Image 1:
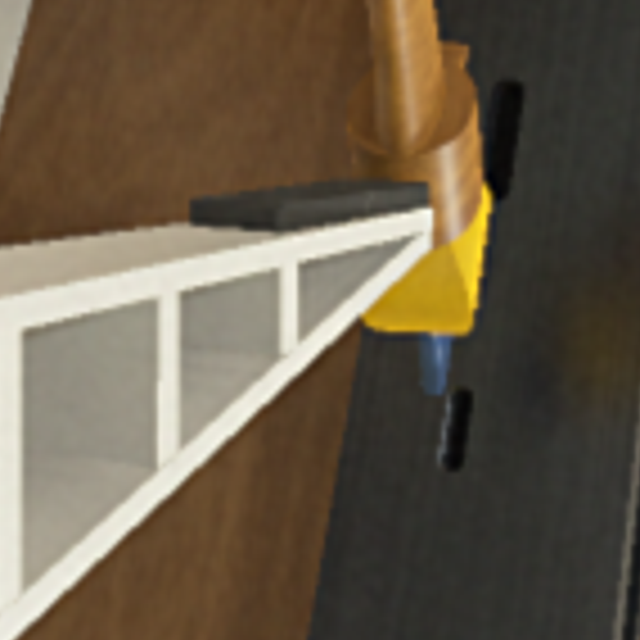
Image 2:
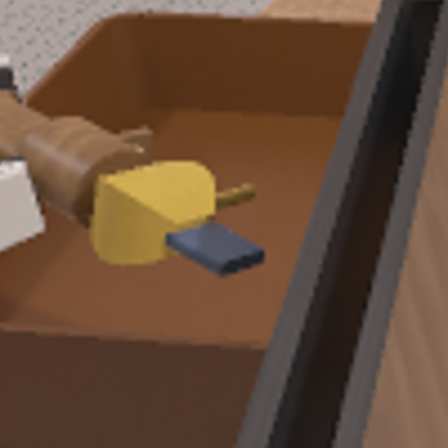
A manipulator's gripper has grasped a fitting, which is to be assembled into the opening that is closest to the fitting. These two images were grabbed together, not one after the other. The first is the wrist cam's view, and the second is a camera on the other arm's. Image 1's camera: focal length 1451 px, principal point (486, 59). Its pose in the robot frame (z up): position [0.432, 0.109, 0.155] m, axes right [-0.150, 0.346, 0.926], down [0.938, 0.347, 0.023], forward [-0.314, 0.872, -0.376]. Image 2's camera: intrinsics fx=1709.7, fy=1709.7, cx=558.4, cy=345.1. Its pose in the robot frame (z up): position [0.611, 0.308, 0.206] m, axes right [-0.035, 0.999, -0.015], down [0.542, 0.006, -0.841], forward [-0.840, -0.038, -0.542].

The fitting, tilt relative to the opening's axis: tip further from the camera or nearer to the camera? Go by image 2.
Nearer

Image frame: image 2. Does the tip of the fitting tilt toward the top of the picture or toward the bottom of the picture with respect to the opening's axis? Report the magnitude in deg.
Down, 25°

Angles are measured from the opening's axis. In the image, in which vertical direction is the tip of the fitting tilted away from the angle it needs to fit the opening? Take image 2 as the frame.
Down

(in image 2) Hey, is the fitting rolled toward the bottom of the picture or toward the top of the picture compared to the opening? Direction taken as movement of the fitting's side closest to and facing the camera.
Up

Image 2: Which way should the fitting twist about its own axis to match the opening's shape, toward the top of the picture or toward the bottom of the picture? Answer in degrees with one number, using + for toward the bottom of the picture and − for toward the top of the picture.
+10

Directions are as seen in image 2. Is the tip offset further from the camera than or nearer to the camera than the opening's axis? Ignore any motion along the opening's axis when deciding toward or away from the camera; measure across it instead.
Further

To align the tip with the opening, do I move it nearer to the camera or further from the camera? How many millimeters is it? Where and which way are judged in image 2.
Nearer, 3.3 mm

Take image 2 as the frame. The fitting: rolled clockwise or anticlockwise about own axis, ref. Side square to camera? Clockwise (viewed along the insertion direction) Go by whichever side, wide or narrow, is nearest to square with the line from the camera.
Clockwise
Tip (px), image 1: (438, 363)
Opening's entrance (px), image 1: (456, 428)
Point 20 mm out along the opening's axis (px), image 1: (387, 404)
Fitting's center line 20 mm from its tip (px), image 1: (424, 230)
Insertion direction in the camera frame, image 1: [0.35, 0.35, 0.87]
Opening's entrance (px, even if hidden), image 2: (345, 301)
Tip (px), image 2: (242, 263)
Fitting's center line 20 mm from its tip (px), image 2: (137, 202)
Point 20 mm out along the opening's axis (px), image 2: (195, 300)
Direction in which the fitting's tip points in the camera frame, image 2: [0.80, 0.44, -0.40]
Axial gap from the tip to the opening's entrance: 14.4 mm
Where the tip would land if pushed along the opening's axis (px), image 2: (349, 263)
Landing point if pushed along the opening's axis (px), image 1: (484, 384)

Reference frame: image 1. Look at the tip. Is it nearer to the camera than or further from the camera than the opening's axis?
Nearer

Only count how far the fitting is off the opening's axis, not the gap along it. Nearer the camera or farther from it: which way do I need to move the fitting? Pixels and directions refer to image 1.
Farther from it.
